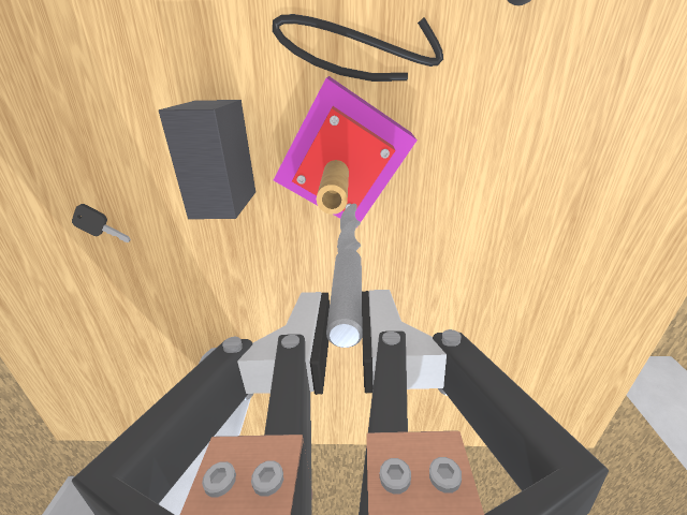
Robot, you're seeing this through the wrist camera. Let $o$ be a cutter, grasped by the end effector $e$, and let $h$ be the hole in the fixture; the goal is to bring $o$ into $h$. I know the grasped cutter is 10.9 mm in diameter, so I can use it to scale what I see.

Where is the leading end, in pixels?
(350, 211)
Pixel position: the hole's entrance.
(331, 199)
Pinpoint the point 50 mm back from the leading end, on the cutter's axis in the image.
(348, 249)
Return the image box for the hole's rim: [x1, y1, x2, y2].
[322, 190, 341, 209]
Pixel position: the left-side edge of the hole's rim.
(322, 198)
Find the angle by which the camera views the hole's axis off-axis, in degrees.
21°
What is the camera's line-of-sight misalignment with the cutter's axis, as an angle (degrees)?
20°
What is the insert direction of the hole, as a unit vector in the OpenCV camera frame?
[0.00, -0.50, 0.87]
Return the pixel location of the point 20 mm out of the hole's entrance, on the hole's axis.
(329, 212)
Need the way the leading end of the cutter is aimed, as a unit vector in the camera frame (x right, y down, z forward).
[0.01, -0.45, 0.89]
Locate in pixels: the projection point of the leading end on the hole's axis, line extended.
(331, 204)
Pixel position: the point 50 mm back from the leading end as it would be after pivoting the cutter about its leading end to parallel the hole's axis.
(349, 253)
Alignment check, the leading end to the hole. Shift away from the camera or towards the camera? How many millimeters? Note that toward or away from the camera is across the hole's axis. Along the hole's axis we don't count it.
towards, 3.1 mm
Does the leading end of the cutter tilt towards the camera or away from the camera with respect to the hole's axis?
away
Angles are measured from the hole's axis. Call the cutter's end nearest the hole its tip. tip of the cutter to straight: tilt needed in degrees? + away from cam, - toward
-3°
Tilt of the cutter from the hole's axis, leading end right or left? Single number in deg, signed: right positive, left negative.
1
